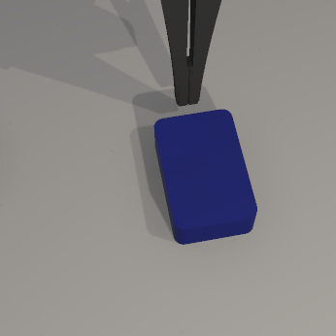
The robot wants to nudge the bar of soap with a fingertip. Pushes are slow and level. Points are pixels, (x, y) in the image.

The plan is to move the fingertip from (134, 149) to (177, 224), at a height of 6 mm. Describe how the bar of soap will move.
It slides, and turns counterclockwise by about 10° (seen from above).
